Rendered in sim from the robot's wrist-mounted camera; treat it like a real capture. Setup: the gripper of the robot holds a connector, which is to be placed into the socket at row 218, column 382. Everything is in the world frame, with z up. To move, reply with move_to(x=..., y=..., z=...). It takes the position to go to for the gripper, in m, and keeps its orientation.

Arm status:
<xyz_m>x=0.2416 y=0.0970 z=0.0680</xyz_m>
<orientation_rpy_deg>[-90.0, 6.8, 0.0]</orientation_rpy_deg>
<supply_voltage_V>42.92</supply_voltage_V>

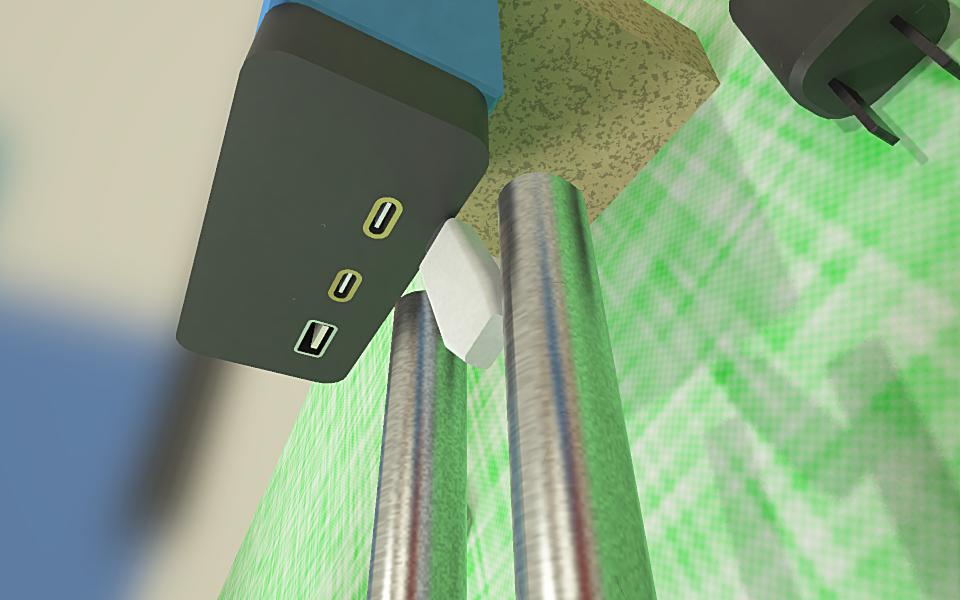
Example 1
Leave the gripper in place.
move_to(x=0.2416, y=0.0970, z=0.0680)
